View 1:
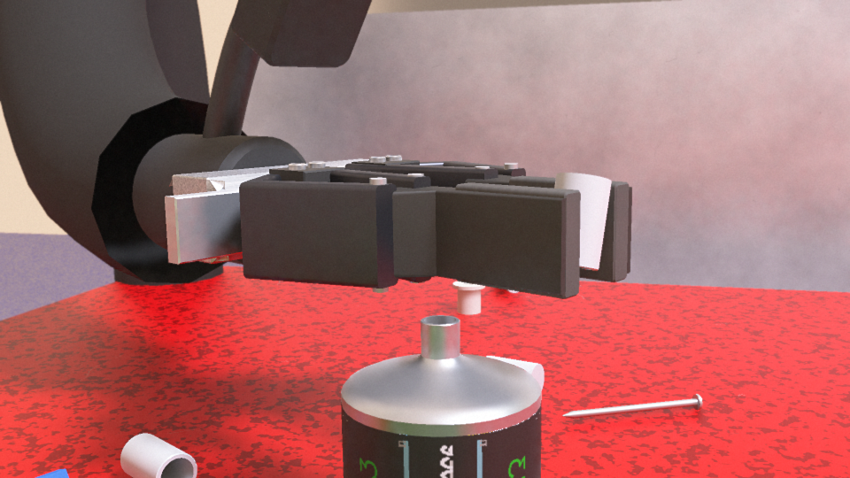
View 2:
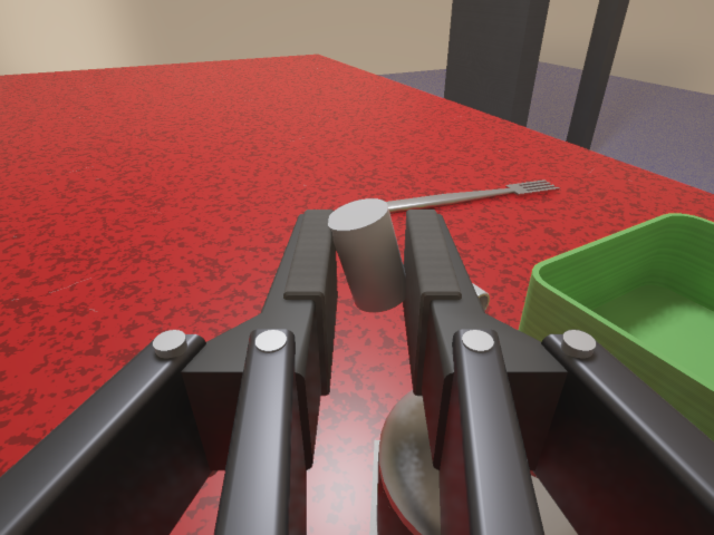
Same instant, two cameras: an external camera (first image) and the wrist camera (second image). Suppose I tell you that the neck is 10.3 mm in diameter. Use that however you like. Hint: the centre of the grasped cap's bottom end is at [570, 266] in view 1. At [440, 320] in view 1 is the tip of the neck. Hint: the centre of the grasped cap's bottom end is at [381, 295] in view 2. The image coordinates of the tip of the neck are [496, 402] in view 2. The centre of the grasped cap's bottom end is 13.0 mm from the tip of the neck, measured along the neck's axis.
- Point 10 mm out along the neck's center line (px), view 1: [439, 282]
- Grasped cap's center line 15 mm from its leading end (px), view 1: [579, 210]
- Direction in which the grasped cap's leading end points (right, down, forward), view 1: [-0.15, 0.99, -0.04]
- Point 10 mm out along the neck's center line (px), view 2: [503, 370]
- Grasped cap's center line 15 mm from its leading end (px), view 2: [366, 245]
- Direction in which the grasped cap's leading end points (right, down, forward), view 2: [0.26, 0.81, 0.52]
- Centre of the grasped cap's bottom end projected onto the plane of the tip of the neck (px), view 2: [380, 334]
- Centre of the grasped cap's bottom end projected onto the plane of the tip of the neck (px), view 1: [570, 314]
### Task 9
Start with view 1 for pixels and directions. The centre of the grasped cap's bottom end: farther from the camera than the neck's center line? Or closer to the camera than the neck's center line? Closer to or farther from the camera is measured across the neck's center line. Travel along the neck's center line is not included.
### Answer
Farther
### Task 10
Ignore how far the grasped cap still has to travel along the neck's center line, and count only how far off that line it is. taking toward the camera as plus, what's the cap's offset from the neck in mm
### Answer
-7 mm
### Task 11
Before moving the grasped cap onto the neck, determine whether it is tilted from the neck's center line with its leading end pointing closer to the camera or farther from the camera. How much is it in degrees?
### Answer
12° closer
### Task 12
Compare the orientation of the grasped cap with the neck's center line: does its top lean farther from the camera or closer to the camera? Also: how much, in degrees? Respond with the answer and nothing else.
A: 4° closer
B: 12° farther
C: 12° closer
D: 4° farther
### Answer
B
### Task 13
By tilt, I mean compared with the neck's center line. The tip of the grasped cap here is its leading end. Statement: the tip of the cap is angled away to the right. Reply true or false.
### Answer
false
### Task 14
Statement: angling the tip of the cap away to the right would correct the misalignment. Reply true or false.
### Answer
true
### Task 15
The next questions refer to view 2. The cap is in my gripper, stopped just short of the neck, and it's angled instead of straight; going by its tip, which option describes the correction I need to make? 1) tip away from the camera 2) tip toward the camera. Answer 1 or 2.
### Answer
2
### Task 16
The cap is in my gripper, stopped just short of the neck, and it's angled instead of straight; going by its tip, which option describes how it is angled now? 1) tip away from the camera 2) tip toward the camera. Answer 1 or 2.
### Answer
1
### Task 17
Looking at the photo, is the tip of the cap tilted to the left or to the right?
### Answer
To the right.
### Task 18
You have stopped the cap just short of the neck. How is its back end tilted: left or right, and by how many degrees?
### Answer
Left, 14°
